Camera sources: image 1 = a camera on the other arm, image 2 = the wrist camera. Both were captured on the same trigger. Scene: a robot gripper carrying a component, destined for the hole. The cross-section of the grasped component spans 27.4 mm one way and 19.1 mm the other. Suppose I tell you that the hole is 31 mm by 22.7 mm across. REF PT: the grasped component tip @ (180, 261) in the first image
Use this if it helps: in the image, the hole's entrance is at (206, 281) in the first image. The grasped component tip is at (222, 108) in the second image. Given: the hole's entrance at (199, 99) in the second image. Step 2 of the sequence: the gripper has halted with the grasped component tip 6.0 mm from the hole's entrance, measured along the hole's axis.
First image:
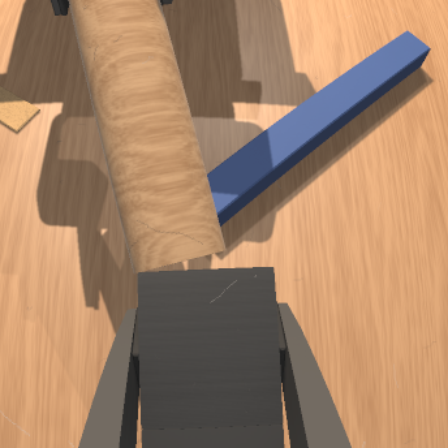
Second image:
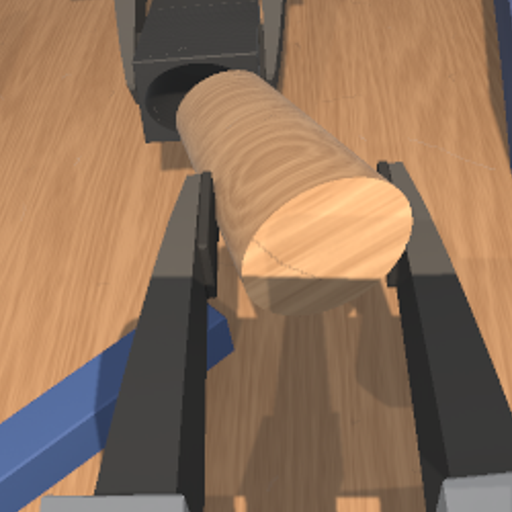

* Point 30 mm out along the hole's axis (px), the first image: (202, 182)
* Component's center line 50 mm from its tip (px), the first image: (138, 94)
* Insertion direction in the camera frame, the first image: [0.04, 0.99, -0.16]
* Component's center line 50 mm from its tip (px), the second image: (254, 150)
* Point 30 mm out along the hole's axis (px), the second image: (191, 155)
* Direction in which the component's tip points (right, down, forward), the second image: [-0.21, -0.30, 0.93]
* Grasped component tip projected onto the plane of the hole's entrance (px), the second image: (223, 98)
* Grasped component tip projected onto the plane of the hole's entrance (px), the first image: (181, 282)
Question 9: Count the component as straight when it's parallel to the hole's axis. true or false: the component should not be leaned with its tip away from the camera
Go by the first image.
true
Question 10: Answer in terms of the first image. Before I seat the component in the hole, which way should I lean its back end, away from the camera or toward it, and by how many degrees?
Away from the camera, by 17 degrees.
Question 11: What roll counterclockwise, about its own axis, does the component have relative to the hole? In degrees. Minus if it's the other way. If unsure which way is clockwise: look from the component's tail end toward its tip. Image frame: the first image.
22
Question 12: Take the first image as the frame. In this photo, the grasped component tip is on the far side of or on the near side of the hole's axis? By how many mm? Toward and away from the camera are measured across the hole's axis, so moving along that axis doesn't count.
Far side, 0.3 mm
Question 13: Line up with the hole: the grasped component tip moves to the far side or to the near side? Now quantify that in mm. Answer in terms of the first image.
Near side, 0.3 mm
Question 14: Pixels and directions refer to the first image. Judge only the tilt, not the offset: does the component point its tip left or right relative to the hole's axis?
Right
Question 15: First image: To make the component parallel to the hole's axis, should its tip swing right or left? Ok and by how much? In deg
Left, 12°
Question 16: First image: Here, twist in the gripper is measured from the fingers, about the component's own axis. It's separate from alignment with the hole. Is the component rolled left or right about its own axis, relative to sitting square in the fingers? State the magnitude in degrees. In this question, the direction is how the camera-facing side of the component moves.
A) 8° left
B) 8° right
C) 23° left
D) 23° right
D
